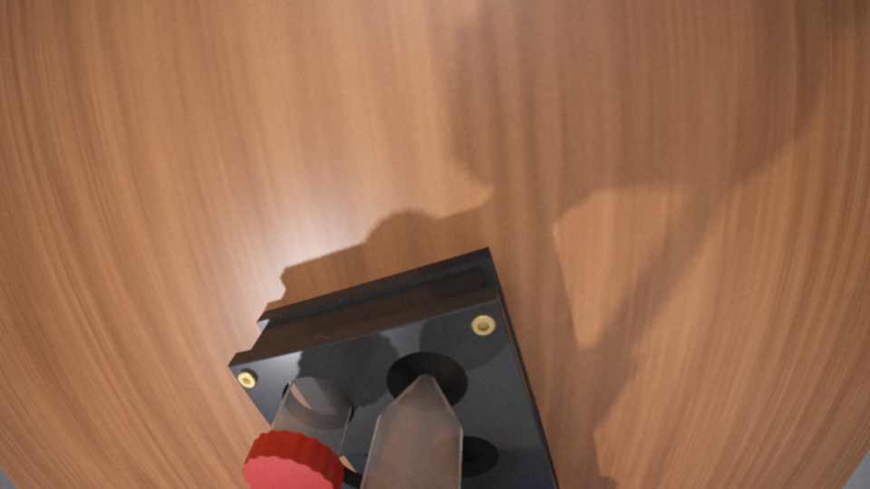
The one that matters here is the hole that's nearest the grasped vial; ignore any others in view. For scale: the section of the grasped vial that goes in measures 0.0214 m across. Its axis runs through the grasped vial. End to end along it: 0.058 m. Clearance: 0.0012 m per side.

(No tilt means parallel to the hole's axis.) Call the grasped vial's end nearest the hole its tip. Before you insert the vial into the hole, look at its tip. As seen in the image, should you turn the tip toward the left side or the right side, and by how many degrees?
The left side, 2.1 degrees

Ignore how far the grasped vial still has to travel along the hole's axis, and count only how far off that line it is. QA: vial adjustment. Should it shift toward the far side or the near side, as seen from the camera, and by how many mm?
Far side, 2.8 mm

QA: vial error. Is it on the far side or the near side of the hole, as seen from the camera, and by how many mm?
Near side, 2.8 mm
